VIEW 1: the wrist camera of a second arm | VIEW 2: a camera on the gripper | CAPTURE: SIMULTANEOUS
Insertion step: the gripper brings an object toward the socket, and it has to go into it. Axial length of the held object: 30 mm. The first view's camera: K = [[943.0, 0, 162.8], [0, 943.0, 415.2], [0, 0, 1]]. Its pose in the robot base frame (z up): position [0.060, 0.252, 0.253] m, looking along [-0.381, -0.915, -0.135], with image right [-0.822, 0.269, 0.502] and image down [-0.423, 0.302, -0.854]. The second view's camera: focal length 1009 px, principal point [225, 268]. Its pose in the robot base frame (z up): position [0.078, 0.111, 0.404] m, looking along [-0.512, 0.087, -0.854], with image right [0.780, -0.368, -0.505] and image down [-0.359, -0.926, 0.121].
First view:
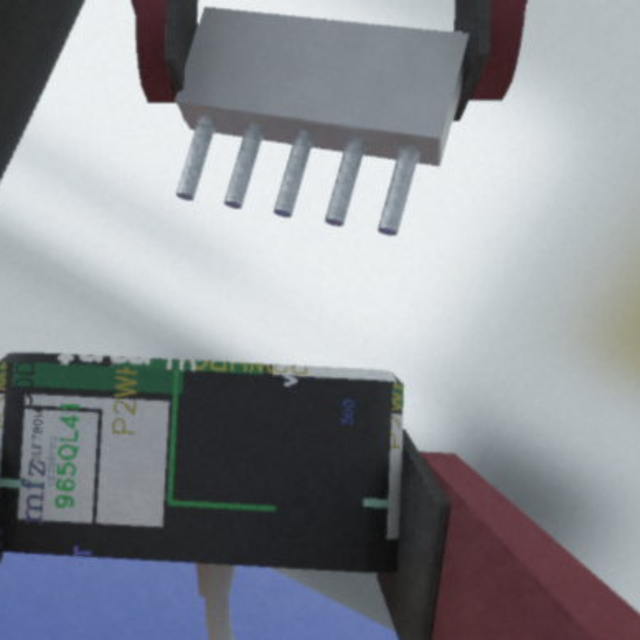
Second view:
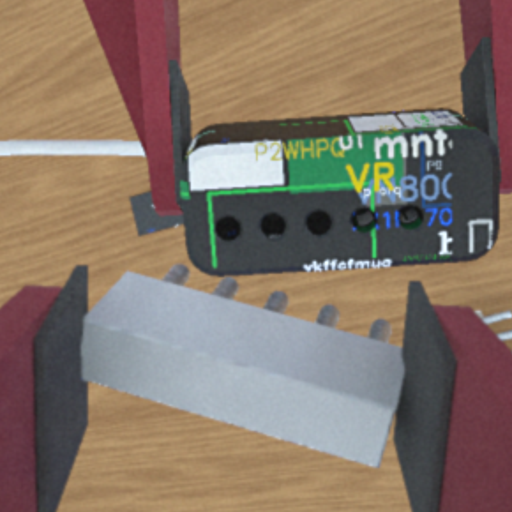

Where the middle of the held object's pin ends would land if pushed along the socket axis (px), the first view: [274, 378]
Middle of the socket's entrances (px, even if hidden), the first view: [225, 372]
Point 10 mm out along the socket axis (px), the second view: [322, 238]
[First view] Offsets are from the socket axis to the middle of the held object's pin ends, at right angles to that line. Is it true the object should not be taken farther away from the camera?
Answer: Yes
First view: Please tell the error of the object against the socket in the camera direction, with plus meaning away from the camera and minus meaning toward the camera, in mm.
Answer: +5.5 mm
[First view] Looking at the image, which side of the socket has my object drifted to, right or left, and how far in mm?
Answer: Right, 7.3 mm
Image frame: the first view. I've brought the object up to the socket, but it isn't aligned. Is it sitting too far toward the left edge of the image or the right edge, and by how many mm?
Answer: The right edge, 7.3 mm
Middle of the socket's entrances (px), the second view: [319, 223]
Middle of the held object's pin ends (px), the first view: [282, 214]
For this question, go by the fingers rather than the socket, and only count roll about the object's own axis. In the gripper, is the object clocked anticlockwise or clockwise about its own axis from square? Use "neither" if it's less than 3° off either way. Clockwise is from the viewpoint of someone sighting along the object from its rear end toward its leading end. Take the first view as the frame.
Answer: Clockwise
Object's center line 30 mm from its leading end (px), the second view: [228, 393]
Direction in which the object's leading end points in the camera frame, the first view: [-0.28, 0.95, -0.12]
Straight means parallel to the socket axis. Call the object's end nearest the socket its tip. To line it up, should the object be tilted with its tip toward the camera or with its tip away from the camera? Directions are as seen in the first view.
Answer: Tilt it 5° with its tip away from the camera.
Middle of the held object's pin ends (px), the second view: [278, 300]
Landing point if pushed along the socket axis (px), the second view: [277, 254]
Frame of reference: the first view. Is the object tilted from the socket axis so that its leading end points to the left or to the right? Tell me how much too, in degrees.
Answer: Left, 13°
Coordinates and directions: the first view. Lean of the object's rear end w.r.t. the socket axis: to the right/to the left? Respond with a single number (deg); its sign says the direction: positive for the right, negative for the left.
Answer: 13
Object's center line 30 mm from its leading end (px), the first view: [333, 35]
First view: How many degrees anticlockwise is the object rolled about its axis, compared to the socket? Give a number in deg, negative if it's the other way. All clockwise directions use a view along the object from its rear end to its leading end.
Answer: -15
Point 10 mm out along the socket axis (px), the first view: [228, 303]
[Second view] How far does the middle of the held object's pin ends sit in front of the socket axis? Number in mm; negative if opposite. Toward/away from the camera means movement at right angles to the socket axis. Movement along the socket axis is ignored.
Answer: -4.7
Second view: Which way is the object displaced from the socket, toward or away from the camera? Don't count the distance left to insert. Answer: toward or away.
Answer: away
